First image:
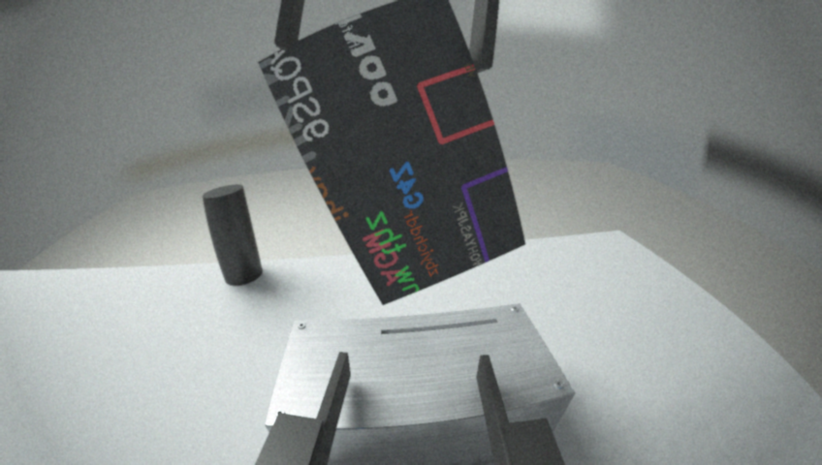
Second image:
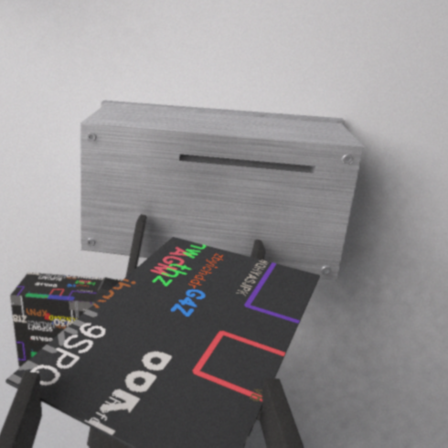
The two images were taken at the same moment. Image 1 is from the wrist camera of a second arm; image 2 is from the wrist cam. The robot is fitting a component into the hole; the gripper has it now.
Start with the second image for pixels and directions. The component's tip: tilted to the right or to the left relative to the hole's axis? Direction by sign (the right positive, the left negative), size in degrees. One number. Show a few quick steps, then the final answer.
Tip at (241, 255)
50 mm back along its center line: (177, 334)
If it were straight, that would be at (244, 348)
The difference has a component of 66.8 px to the left
At about 3.83 px/mm, that's 66.8 / 3.83 = 17.4 mm
Its rear end leans asin(17.4 / 50) = 20° that way, so its tip points to the right
So: 20
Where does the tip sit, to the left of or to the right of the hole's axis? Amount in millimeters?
left, 3.8 mm
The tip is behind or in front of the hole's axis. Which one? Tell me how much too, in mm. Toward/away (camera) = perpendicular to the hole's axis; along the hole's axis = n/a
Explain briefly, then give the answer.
The second image: tip at (241, 255), hole at (245, 163)
The first image: tip at (455, 275), hole at (440, 327)
Let g be the gap along the axis, d the offset away from the second image's camera, and s the offset to the right in the second image
s ≈ -3.8 mm
In the second image it looks 32.2 mm out along the axis: 0.3 g + 0.95 d + 0.03 s = 32.2
In the first image it looks 17.6 mm out along the axis: 0.75 g - 0.62 d + 0.25 s = 17.6
Solving: g = 41.9 mm, d = 20.8 mm
So: behind, 20.8 mm
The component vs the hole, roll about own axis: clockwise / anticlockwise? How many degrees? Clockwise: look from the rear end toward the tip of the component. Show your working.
Across its tip, its midline runs from (176, 238) to (315, 274)
Matched to the hole, that would run from (176, 236) to (315, 277)
So it's rolled about 2° anticlockwise
So: anticlockwise, 2°
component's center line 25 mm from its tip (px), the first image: (430, 212)
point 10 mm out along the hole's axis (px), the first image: (441, 310)
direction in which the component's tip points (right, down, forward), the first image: [0.36, 0.83, 0.43]
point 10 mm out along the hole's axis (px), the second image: (246, 170)
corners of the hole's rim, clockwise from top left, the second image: (179, 153), (315, 166), (314, 173), (179, 160)
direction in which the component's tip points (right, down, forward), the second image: [0.50, -0.28, 0.82]
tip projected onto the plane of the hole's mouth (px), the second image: (239, 209)
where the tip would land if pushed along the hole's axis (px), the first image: (448, 359)
